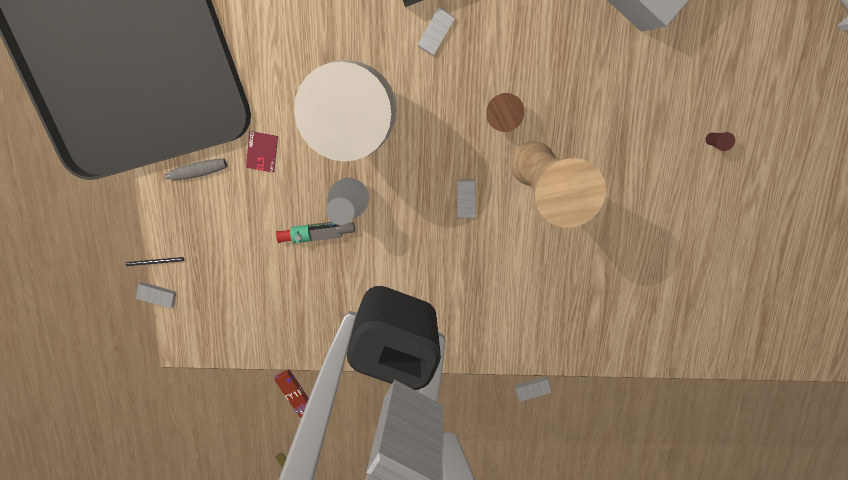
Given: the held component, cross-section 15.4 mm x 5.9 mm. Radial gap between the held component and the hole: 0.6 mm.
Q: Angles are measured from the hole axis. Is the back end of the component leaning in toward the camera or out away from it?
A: toward
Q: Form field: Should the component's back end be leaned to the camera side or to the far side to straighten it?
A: The back end should be leaned 2° to the far side.
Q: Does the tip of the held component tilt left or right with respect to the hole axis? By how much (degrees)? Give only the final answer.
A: 4° right
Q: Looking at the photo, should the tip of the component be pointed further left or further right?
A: It should be pointed further left.
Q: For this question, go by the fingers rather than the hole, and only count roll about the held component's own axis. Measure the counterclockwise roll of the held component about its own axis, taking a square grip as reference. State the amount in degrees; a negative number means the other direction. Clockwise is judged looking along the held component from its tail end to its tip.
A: -29
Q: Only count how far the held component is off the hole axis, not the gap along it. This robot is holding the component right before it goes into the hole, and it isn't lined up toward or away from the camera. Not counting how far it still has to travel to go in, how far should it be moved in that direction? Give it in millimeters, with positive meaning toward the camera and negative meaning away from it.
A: -9 mm
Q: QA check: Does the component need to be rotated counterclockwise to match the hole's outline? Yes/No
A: Yes
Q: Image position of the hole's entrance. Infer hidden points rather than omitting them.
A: [403, 362]
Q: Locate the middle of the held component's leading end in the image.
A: [414, 399]
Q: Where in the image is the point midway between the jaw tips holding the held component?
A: [419, 437]
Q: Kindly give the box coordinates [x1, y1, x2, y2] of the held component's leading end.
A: [389, 381, 439, 416]
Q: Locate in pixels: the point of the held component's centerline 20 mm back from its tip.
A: [408, 442]
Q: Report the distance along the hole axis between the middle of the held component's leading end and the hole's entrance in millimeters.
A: 37 mm
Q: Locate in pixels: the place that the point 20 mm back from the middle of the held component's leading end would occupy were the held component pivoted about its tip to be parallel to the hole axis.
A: [414, 445]
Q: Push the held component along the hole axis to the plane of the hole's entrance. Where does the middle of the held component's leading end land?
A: [414, 339]
